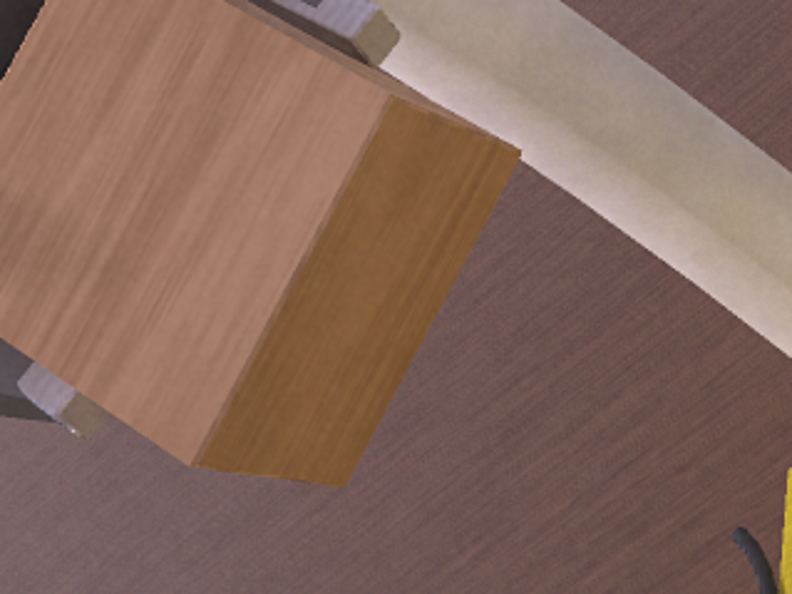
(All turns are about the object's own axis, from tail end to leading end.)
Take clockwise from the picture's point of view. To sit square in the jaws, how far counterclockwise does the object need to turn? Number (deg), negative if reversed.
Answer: -17
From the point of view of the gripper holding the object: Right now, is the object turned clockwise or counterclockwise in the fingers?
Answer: Clockwise
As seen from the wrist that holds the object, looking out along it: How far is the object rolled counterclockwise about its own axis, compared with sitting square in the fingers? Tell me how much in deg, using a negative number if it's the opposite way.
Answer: -17
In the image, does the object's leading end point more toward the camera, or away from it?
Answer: Toward
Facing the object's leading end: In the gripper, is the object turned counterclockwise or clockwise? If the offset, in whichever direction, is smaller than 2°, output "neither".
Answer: Counterclockwise
